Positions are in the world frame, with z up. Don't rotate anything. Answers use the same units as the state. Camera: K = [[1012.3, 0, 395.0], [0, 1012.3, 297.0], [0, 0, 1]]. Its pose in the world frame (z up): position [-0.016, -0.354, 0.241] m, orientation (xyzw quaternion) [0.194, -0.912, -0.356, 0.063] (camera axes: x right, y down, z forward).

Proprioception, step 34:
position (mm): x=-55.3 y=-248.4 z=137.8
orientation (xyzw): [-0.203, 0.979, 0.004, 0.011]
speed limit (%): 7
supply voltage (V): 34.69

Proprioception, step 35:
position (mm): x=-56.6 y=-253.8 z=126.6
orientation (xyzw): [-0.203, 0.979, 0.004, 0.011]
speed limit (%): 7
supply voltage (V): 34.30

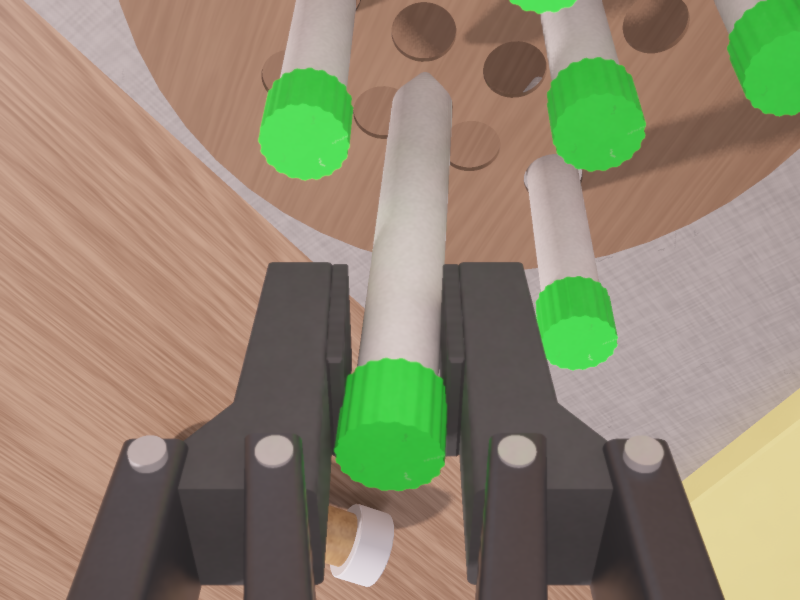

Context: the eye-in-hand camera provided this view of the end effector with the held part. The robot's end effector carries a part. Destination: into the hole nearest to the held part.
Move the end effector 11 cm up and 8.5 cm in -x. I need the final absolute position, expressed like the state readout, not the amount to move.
x=-141.6 y=-253.8 z=236.6
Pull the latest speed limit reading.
7%
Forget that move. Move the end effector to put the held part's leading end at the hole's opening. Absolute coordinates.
x=-54.3 y=-258.2 z=116.4
